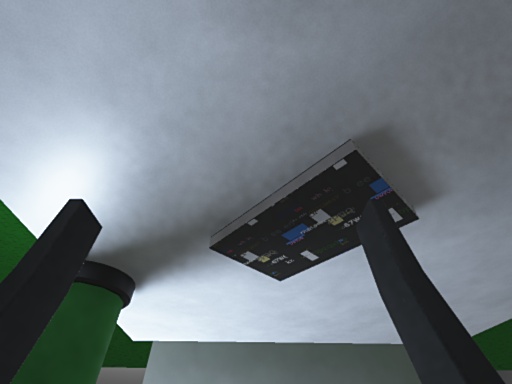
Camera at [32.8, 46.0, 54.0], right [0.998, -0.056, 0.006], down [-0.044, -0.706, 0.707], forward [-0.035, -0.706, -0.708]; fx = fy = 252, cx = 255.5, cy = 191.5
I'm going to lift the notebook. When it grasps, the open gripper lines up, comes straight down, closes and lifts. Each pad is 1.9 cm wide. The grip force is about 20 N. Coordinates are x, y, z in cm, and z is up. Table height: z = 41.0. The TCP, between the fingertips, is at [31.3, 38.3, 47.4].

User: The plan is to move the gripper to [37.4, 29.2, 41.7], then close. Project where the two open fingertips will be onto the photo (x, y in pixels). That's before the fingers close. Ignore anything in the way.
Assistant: [257, 228] and [390, 228]

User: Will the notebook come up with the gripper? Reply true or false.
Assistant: false
